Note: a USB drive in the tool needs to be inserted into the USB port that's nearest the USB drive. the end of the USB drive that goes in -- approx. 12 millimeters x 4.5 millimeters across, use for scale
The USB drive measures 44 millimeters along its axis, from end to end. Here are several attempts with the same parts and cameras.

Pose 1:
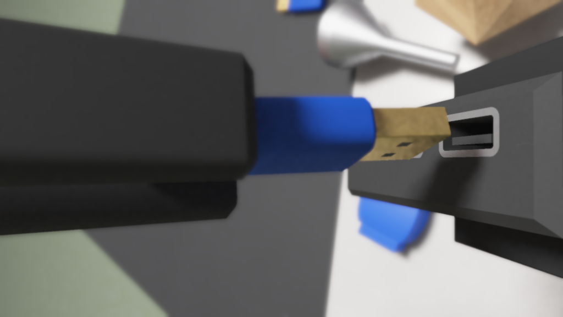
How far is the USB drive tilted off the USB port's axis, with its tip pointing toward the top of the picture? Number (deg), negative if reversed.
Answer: 2

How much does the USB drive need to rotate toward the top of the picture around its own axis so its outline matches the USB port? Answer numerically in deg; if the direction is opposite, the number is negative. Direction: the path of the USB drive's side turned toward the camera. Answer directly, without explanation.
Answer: -16

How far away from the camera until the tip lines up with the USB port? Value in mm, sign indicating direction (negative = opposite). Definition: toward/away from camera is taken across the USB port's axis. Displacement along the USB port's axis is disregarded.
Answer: 1

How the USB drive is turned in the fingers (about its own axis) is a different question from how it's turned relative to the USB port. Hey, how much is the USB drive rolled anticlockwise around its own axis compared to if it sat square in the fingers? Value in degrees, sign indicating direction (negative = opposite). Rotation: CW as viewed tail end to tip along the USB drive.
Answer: -4
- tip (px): [427, 134]

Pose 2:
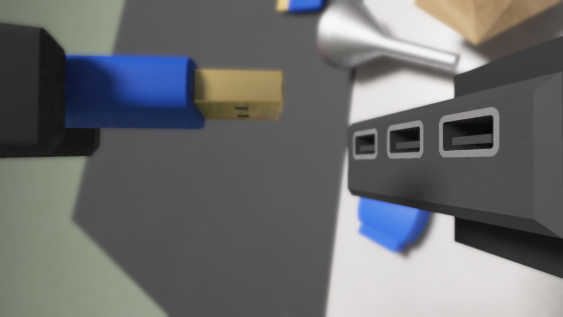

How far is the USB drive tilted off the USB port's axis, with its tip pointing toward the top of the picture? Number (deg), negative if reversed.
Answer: 1

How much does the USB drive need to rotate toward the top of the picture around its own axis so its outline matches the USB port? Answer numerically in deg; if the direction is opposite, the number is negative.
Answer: -5

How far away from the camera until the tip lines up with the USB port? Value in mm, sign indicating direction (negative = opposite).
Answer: -2

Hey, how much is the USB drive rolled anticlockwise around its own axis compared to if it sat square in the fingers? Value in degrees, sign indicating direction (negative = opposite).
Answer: 5
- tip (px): [281, 97]

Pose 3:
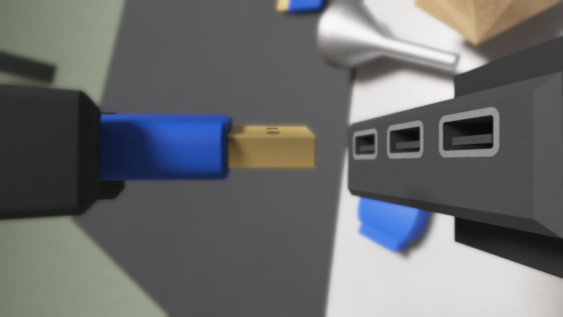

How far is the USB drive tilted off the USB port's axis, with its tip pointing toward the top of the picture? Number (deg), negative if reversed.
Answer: 1

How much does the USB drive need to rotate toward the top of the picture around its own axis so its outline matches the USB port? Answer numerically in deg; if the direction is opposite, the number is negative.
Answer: 11

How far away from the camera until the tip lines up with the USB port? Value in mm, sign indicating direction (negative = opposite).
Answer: 0

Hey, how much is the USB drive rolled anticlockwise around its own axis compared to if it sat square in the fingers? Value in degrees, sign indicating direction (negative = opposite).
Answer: -11
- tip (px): [311, 145]

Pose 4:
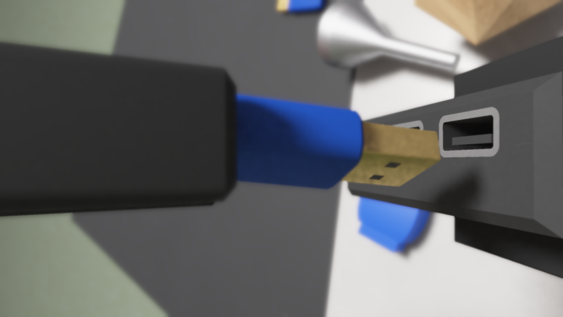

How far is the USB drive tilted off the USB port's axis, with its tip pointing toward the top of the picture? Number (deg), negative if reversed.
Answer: -5

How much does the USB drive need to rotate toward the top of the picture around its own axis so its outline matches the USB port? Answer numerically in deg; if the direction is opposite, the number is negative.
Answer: -21

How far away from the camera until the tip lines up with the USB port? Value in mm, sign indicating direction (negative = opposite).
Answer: 2

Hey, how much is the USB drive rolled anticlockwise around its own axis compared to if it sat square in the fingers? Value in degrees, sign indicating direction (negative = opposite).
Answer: 14
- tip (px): [417, 161]

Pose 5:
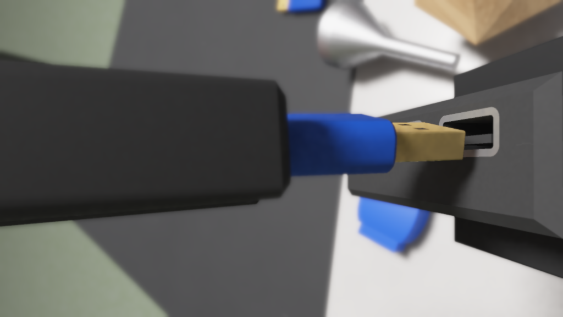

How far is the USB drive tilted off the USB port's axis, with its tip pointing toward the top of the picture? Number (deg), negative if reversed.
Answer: 2

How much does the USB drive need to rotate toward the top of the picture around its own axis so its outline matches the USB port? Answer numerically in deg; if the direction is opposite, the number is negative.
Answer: 12

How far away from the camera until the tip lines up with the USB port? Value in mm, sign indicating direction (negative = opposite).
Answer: -2

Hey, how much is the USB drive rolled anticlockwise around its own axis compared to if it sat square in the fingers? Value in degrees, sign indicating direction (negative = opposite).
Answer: -20
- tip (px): [442, 139]

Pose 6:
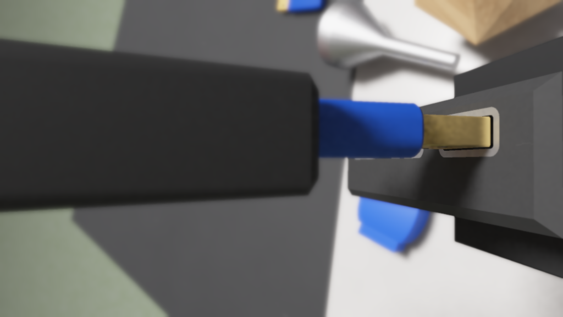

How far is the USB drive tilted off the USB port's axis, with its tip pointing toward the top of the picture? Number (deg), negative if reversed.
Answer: 0

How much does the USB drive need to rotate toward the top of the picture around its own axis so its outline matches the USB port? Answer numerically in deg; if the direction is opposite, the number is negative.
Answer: 0

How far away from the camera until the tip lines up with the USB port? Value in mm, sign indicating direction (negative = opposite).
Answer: 0

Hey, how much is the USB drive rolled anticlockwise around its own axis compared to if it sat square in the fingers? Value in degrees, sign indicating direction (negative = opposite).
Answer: 0
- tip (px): [465, 134]

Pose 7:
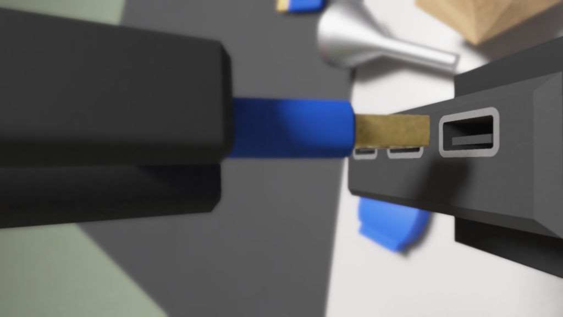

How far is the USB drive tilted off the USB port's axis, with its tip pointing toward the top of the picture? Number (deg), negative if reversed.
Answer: 0

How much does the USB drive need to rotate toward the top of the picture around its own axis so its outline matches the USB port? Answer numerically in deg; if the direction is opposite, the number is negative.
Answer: 0

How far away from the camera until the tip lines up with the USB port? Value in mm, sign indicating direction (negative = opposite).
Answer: 0

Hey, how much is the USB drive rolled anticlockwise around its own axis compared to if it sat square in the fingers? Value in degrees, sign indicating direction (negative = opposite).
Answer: -22
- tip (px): [408, 133]

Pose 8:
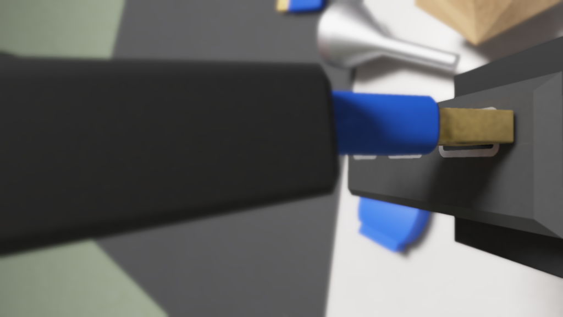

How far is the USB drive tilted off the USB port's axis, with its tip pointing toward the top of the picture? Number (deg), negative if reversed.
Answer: 0

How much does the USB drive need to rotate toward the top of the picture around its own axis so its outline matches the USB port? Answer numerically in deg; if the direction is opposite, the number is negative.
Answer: 0

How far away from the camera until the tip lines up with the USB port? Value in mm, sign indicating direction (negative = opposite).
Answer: 5

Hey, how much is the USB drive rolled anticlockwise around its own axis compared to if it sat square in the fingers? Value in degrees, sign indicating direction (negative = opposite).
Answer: 0
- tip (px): [485, 129]
